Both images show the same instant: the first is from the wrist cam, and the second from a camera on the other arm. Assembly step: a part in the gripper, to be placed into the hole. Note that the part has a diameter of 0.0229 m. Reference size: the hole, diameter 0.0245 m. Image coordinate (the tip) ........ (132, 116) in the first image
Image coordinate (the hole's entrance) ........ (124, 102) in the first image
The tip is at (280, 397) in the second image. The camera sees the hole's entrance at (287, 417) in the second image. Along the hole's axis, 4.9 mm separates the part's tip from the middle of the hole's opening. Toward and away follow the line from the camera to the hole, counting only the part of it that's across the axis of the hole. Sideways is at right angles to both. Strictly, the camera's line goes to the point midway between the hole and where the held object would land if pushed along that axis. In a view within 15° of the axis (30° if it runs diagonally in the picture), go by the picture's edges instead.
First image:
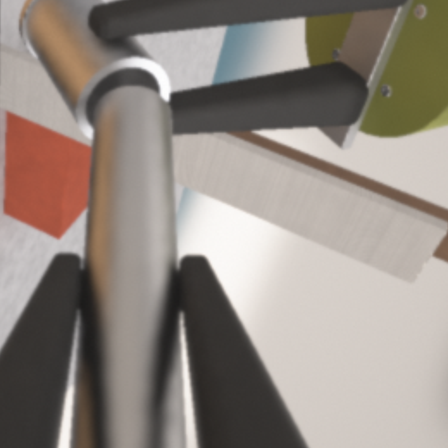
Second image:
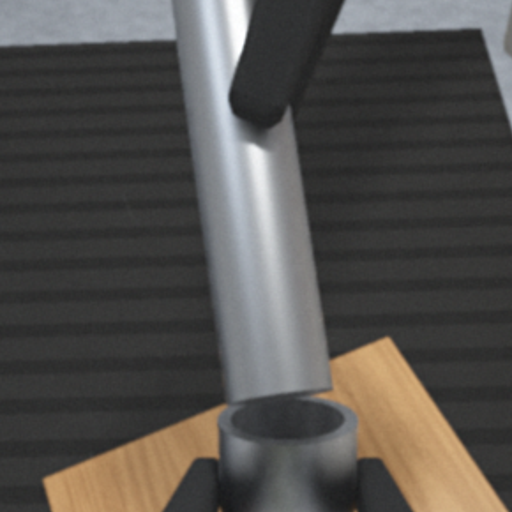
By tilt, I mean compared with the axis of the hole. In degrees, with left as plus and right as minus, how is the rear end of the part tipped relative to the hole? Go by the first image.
+23.6°
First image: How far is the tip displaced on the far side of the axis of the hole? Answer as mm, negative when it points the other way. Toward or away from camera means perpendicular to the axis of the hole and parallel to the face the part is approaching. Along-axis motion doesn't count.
1.9
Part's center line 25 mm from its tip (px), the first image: (131, 179)
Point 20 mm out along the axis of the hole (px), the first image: (152, 142)
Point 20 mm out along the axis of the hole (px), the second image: (287, 326)
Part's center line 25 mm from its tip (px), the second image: (263, 282)
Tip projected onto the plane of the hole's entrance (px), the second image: (280, 419)
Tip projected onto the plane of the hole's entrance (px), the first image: (126, 107)
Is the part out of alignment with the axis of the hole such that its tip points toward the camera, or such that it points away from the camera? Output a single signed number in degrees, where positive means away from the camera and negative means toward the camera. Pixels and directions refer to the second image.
-23.2
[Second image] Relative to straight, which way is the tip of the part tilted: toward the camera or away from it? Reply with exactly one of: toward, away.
toward
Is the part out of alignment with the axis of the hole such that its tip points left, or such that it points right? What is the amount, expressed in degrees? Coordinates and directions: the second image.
8.2° right
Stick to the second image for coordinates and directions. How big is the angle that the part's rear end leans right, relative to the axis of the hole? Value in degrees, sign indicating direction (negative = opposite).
-8.2
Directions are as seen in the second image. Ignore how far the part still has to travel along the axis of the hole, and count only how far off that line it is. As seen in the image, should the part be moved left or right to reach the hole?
Right
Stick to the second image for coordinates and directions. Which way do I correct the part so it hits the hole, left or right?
right
